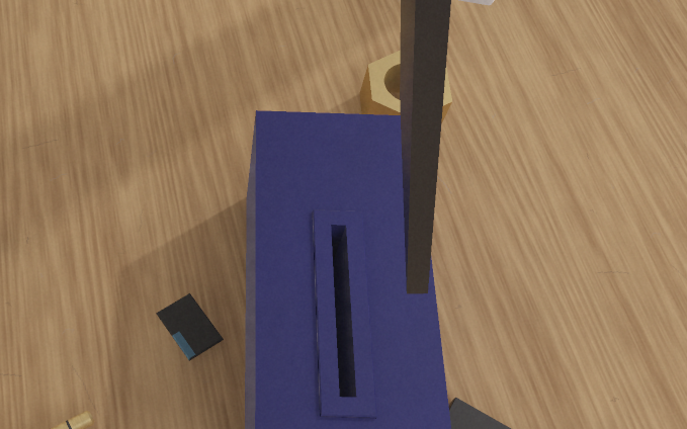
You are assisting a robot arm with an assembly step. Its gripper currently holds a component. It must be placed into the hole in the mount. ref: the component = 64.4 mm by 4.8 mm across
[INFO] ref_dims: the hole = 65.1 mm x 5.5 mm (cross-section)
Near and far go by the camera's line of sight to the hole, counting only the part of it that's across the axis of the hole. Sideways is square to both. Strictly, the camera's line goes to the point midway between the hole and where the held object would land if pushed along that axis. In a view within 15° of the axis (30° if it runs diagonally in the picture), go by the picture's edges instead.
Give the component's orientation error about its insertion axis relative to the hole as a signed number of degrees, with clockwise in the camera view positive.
4°

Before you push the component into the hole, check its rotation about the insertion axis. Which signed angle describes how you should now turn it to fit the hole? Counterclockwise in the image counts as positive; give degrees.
+4°

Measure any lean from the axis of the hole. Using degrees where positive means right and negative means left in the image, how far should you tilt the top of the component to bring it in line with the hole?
15°

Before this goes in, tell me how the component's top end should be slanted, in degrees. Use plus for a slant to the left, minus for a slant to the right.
-15°

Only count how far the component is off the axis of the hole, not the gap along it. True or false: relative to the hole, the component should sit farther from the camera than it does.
False

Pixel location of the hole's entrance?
(343, 306)

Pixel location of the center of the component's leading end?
(412, 186)

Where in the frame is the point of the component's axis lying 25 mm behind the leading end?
(415, 114)

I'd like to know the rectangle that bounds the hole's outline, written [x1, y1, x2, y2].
[331, 224, 356, 397]

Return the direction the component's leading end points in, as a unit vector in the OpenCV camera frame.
[0.21, 0.49, 0.84]

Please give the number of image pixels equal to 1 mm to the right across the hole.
2.9

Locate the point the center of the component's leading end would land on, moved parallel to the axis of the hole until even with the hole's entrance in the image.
(357, 301)

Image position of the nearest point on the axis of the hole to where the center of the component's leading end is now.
(393, 192)
